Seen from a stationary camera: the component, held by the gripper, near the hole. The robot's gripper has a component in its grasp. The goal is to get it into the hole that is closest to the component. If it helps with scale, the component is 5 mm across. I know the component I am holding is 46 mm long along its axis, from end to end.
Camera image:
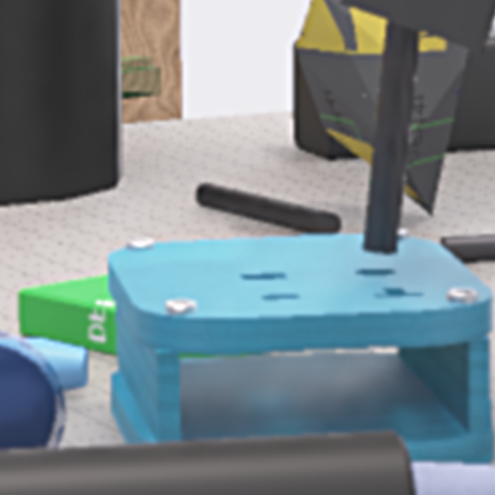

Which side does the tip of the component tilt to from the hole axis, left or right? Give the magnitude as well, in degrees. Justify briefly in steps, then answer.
Tip at (379, 250)
30 mm back along its center line: (402, 38)
If it were straight, that would be at (377, 36)
The difference has a component of 24.5 px right
At about 7.3 px/mm, that's 24.5 / 7.3 = 3.4 mm
Its back end leans asin(3.4 / 30) = 7° that way, so its tip points left
So: left, 7°
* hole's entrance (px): (375, 272)
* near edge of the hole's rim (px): (375, 275)
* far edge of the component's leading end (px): (379, 246)
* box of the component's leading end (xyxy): [361, 246, 397, 254]
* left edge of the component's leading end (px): (361, 248)
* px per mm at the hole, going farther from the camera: 1.3
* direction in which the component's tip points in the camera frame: [-0.08, 0.97, 0.22]
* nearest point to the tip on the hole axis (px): (375, 250)
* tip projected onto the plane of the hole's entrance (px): (380, 272)
